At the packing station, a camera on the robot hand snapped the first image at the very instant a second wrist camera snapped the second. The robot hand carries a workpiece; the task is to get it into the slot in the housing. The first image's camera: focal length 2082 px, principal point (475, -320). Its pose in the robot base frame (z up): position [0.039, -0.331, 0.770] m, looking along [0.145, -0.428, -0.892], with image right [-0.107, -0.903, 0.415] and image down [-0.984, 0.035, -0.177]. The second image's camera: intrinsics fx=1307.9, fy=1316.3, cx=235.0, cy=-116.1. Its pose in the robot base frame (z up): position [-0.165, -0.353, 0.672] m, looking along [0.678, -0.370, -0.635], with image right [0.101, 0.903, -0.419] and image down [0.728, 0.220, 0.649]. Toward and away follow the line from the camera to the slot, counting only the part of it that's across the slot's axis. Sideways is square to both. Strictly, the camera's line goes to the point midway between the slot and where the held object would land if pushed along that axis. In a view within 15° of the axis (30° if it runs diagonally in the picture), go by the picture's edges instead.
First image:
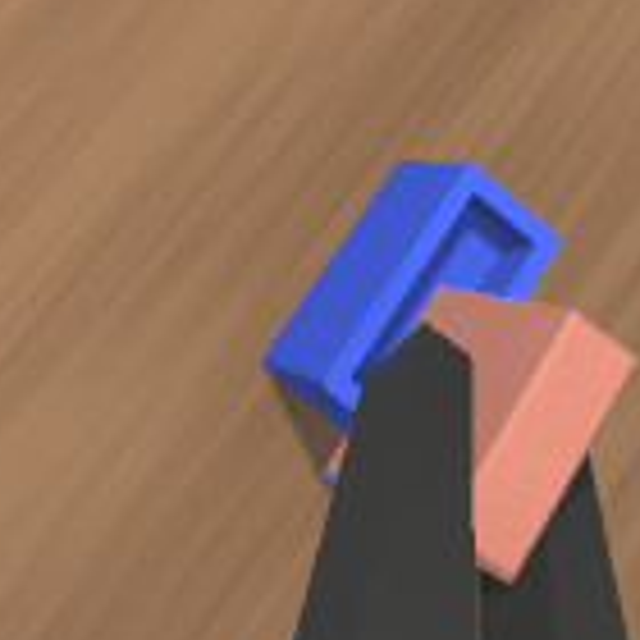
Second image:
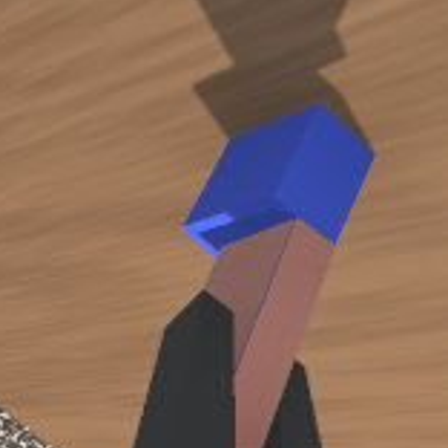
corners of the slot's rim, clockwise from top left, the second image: (196, 233), (275, 208), (316, 244), (235, 266)
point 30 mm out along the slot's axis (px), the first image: (589, 343)
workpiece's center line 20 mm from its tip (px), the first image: (488, 426)
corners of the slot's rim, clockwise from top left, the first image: (474, 191), (536, 244), (415, 432), (349, 378)
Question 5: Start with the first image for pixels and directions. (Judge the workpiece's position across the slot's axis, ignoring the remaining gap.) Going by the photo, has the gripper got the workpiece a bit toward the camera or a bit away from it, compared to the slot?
A bit toward the camera, 2.6 mm.
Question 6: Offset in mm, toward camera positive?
2.6 mm
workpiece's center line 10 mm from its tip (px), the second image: (253, 304)
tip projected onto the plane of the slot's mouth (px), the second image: (286, 225)
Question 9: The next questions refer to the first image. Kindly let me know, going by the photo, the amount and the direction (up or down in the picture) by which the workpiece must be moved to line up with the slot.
Up, 8.7 mm
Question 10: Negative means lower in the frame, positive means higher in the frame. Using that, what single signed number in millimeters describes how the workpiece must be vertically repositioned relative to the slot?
+8.7 mm
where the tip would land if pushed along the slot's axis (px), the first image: (396, 395)
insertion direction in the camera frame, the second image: [0.42, -0.65, 0.64]
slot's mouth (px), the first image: (445, 309)
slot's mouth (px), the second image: (254, 238)
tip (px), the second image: (277, 243)
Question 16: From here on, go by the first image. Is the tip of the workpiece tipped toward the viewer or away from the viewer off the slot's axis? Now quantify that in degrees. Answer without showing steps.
3.6° away
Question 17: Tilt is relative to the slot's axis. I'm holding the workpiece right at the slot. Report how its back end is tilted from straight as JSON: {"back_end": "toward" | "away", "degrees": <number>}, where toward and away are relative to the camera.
{"back_end": "toward", "degrees": 3.6}
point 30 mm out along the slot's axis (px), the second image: (165, 418)
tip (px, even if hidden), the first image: (410, 399)
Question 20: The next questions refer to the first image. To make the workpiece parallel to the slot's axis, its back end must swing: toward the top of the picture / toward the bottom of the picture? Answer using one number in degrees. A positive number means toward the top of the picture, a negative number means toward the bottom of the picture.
-0.2
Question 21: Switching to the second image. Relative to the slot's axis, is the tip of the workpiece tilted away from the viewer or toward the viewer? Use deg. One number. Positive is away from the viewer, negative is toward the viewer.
-0.5
